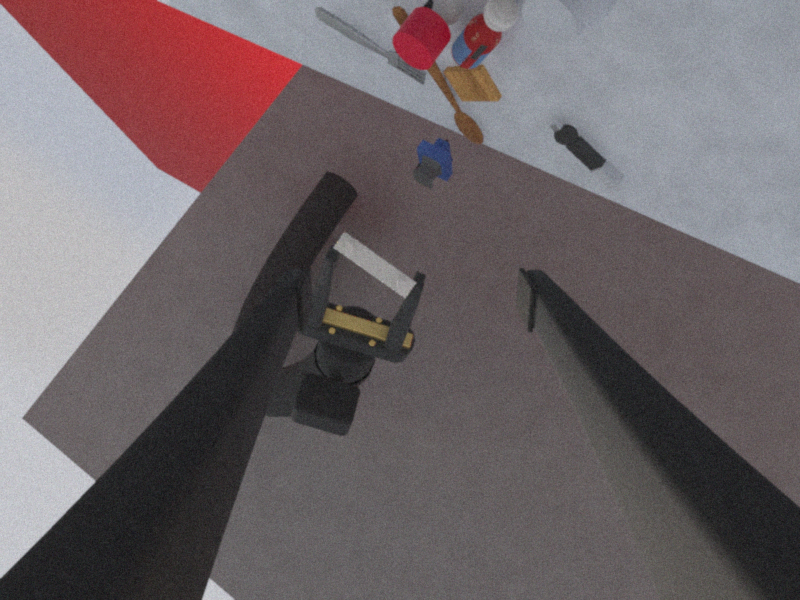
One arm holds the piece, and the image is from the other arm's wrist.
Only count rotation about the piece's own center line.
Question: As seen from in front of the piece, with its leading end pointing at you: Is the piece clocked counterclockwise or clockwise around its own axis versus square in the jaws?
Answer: clockwise
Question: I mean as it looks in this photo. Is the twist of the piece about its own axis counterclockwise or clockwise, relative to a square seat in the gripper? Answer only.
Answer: clockwise
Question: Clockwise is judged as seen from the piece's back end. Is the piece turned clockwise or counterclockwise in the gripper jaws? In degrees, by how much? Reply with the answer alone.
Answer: counterclockwise, 18°
